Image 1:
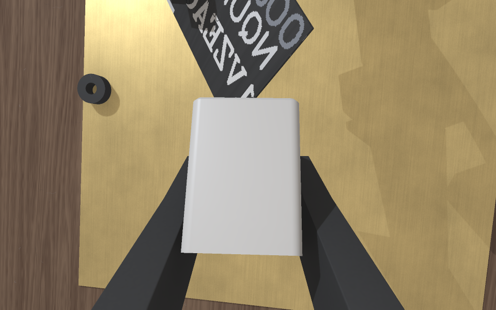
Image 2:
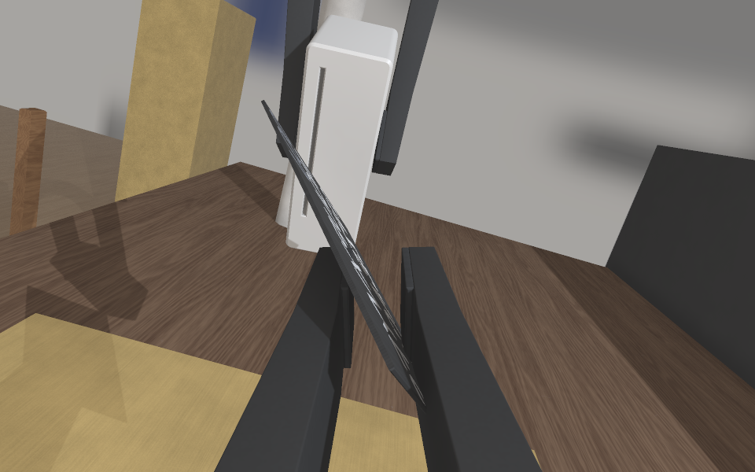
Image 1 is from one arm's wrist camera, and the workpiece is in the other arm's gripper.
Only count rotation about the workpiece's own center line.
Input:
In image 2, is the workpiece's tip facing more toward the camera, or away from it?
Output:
away
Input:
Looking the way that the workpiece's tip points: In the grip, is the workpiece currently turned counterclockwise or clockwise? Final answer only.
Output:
counterclockwise
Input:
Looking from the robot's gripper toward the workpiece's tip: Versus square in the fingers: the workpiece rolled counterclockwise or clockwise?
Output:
counterclockwise
